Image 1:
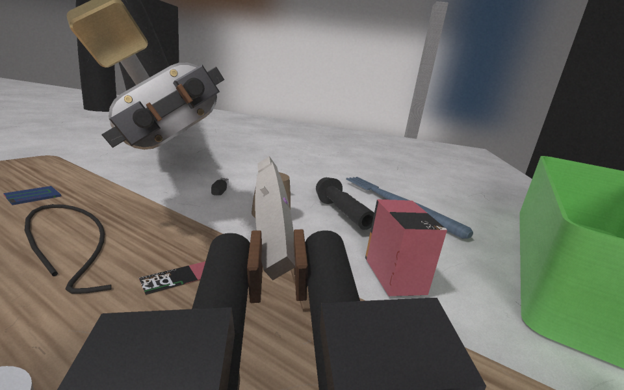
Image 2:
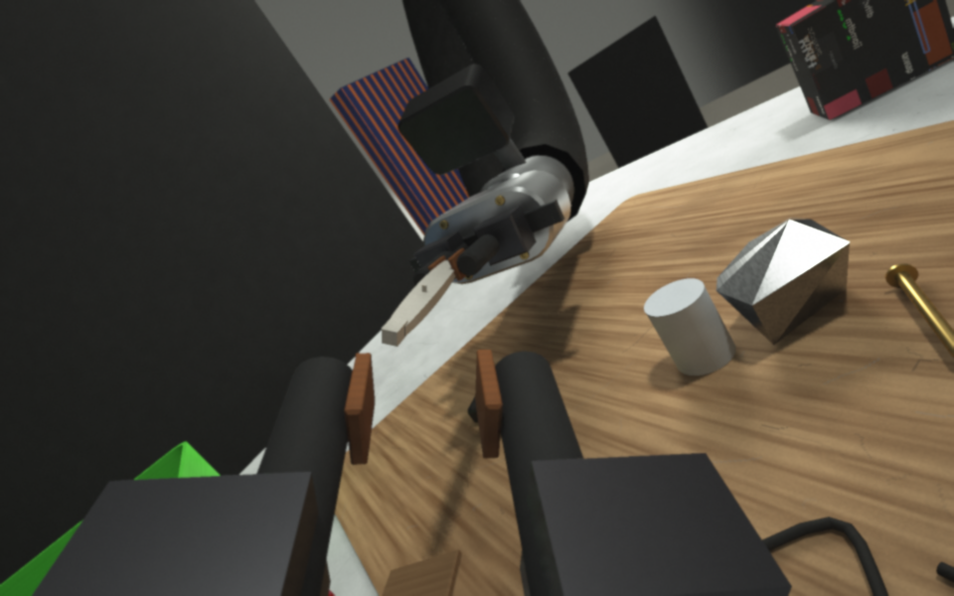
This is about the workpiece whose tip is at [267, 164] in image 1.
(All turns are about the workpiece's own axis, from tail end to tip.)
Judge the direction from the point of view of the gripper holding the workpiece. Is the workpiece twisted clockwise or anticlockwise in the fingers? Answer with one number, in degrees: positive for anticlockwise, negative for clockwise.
+32

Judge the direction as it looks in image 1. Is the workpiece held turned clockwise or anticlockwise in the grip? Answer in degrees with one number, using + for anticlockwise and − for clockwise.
+32
